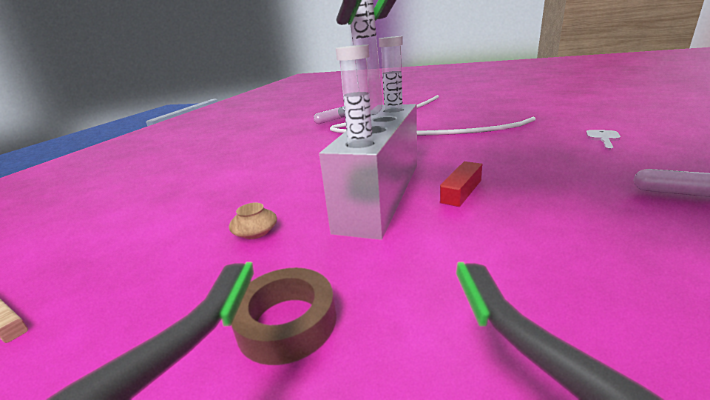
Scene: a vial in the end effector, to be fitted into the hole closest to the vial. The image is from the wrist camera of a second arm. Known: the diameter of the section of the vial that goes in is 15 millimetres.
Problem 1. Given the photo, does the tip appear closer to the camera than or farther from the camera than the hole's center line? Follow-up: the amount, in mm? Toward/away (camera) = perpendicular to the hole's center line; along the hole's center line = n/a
Can't tell exactly from this view: probably between 1.0 mm farther and 12.0 mm farther. I'd look again from closer, or from another side.
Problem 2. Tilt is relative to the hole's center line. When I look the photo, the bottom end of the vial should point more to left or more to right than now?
left
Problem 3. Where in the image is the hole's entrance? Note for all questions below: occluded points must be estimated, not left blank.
[373, 129]
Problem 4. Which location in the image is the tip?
[372, 114]
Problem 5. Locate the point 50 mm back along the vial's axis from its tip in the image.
[363, 34]
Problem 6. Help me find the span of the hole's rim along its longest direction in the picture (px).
25 px
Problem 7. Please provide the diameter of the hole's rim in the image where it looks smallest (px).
7 px
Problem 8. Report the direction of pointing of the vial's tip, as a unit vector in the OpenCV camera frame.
[0.13, 0.88, 0.46]
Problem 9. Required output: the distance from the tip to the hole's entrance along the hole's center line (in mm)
9.2 mm
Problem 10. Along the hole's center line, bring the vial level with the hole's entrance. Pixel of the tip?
[373, 127]
